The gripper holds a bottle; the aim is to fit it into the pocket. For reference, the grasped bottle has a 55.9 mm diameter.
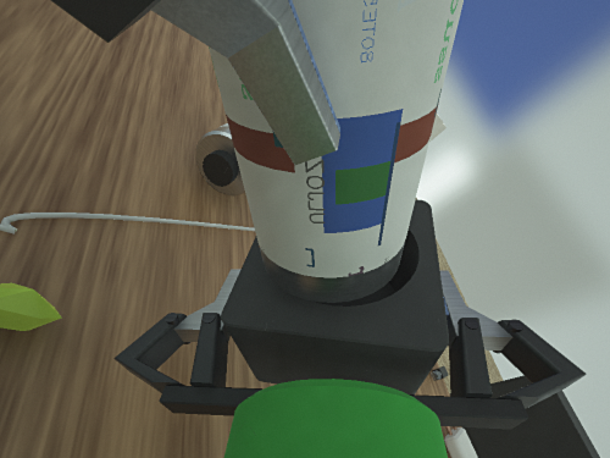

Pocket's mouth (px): [343, 246]
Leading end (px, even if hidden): [330, 254]
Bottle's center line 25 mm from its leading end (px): [330, 199]
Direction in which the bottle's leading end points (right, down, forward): [0.05, 0.66, 0.75]
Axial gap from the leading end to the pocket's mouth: 1.6 mm
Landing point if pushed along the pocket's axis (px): [330, 256]
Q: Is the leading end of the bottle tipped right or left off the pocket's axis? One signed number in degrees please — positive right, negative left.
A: 0
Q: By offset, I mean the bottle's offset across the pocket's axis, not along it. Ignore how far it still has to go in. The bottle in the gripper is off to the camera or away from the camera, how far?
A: To the camera, 6.2 mm.
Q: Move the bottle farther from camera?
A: Yes
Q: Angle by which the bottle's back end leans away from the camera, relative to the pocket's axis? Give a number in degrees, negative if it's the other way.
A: 3
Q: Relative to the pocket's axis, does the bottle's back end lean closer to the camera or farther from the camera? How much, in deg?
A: 3° farther
